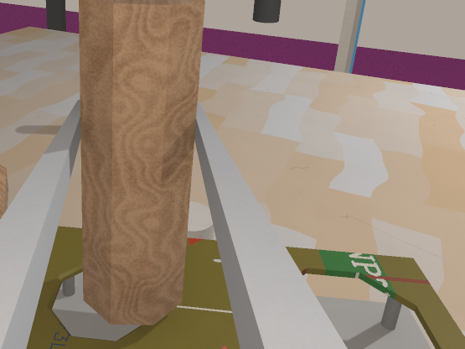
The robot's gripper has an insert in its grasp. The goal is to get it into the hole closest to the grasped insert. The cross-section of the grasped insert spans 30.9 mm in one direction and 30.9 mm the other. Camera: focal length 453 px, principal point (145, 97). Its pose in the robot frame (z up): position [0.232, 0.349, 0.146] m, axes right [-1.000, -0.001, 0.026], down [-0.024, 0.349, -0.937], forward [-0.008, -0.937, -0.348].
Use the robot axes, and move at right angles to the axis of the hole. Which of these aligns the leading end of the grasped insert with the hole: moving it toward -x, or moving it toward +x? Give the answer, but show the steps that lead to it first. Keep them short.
Move to the right ≈ -9.4 mm, along [-1.00, -0.05, 0.00]
Move further from the camera ≈ 0.6 mm, along [0.05, -1.00, 0.00]
x: -9.4 × -1.0 + 0.6 × 0.05 = 9.4 mm
=> +x
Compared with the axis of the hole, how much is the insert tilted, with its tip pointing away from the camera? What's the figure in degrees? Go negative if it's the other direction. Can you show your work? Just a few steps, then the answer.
Tip at (133, 286)
50 mm back along its center line: (137, 148)
If it were straight, that would be at (135, 148)
The difference has a component of 0.9 px further from the camera
At about 1.58 px/mm, that's 0.9 / 1.58 = 0.6 mm
Its tail end leans asin(0.6 / 50) = 1° that way, so its tip points nearer to the camera
=> -1
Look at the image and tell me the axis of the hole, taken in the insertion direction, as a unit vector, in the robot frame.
[0.00, 0.00, -1.00]
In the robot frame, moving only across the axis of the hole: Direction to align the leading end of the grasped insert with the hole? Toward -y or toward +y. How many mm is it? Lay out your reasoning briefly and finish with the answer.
Move to the right ≈ -9.4 mm, along [-1.00, -0.05, 0.00]
Move further from the camera ≈ 0.6 mm, along [0.05, -1.00, 0.00]
y: -9.4 × -0.05 + 0.6 × -1.0 = -0.1 mm
=> -y, 0.1 mm
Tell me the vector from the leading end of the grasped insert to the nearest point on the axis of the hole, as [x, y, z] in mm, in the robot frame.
[9.4, -0.1, 0.0]
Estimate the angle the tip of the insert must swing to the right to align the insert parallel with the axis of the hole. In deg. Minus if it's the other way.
+1
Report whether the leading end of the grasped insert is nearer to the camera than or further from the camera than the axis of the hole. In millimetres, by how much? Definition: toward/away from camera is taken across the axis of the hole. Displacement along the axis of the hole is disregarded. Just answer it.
nearer, 0.6 mm
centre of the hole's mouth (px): (104, 295)
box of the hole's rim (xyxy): [52, 260, 154, 337]
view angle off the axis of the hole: 46°
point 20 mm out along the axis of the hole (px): (103, 245)
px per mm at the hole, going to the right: 3.0
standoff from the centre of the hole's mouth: 3.9 mm
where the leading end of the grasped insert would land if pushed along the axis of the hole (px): (132, 295)
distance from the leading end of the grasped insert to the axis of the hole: 9.4 mm
